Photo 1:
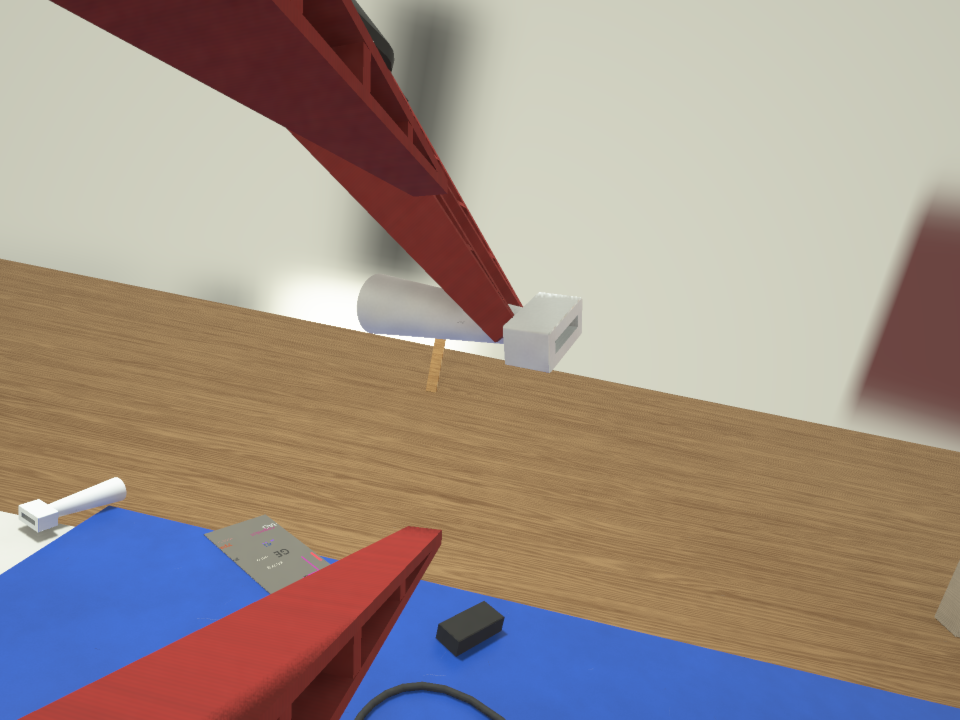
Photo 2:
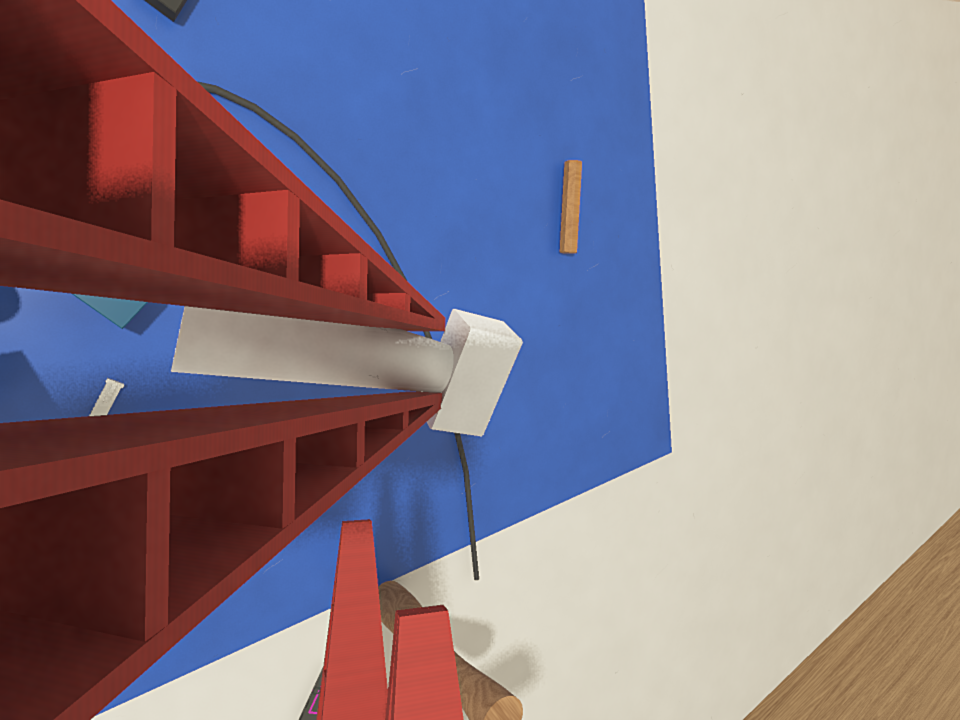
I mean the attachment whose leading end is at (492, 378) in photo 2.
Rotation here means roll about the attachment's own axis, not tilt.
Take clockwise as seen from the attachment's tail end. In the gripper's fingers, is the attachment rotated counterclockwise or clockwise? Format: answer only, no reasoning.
Clockwise
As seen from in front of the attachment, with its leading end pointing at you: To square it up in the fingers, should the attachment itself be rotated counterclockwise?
No
